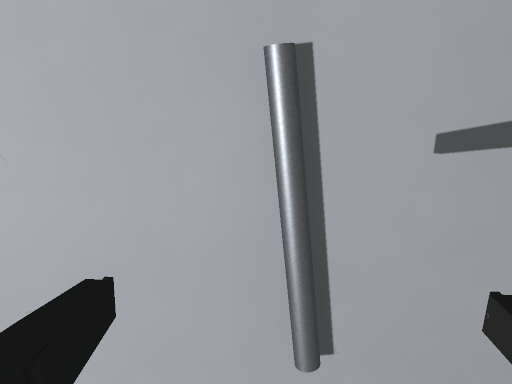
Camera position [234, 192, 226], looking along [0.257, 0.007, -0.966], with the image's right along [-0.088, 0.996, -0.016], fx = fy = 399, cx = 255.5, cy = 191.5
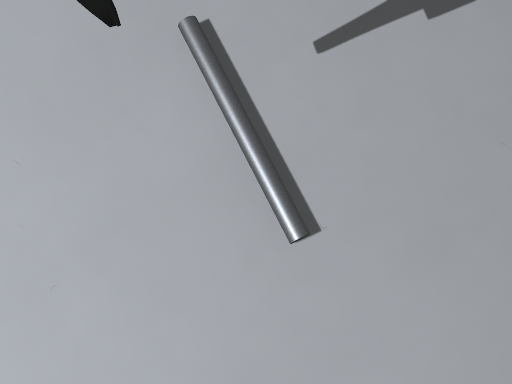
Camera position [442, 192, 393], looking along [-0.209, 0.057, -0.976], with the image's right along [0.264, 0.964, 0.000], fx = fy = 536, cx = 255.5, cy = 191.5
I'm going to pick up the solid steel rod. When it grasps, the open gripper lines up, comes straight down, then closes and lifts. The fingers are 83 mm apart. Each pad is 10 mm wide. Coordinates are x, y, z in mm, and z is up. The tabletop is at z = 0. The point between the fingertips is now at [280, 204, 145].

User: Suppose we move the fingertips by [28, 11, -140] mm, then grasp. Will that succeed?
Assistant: Yes

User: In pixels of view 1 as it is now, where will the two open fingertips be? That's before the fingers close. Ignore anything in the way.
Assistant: [219, 218] and [362, 223]

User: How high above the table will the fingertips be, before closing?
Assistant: 6 mm

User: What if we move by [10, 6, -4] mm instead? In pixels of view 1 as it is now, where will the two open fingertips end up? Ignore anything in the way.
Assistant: [146, 325] and [489, 338]

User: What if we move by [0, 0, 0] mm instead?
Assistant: [115, 298] and [484, 312]
